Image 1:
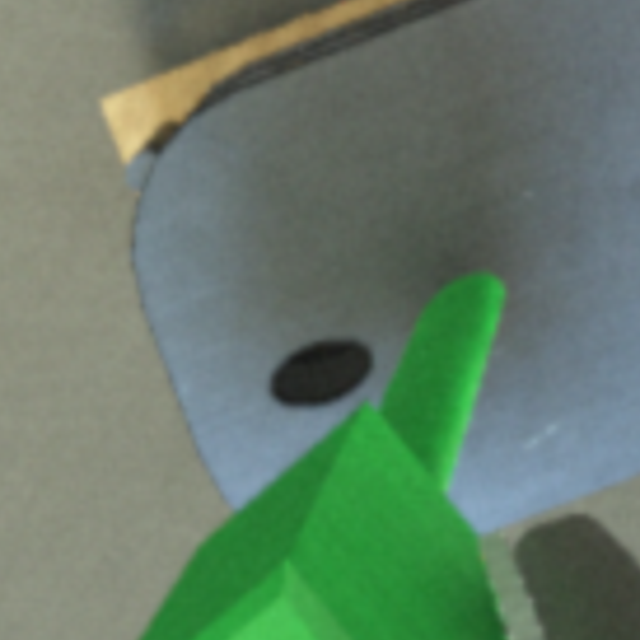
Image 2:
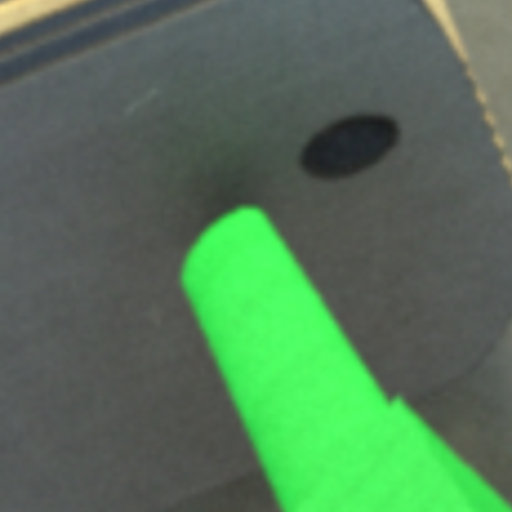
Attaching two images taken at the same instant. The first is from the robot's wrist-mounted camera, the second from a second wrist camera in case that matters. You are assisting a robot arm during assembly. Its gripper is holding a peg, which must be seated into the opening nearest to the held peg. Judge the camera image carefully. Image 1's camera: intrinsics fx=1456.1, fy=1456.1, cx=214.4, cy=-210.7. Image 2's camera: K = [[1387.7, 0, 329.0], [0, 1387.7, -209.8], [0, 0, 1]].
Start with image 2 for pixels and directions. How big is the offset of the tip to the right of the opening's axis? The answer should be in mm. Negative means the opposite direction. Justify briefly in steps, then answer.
Tip at (224, 250), opening at (349, 146)
Gap along the axis ≈ 7.5 mm
Pushed straight in, it lands at (223, 224)
Its miss has a component of 136.2 px to the left
Scale that way ≈ 8.46 px/mm
Offset = 136.2 / 8.46 = 16.1 mm
Final answer: -16.1
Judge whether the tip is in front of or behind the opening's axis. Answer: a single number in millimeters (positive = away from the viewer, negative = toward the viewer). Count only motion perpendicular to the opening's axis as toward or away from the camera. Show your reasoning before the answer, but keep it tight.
Image 2: tip at (224, 250), opening at (349, 146)
Image 1: tip at (459, 313), opening at (321, 373)
Let g be the gap along the axis, d the offset away from image 2's camera, and s the offset to the right in image 2
s ≈ -16.1 mm
In image 2 it looks 6.8 mm out along the axis: 0.34 g + 0.93 d + 0.13 s = 6.8
In image 1 it looks -7.0 mm out along the axis: 0.29 g - 0.94 d + 0.17 s = -7.0
Solving: g = 7.5 mm, d = 6.8 mm
Final answer: +6.8
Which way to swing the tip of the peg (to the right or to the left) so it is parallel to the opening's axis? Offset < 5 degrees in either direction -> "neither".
right
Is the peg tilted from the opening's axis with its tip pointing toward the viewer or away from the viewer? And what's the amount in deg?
0 degrees
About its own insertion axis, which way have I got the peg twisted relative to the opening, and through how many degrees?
Counterclockwise, through 21 degrees.
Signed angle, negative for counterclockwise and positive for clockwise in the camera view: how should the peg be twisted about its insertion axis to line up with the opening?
21°
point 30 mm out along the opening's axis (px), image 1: (317, 476)
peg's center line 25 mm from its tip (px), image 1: (428, 394)
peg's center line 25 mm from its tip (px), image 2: (276, 346)
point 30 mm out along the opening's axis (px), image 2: (380, 250)
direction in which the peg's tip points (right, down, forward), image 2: [-0.27, -0.05, 0.96]
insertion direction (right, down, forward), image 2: [-0.08, -0.08, 0.99]
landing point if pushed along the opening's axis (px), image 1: (454, 295)
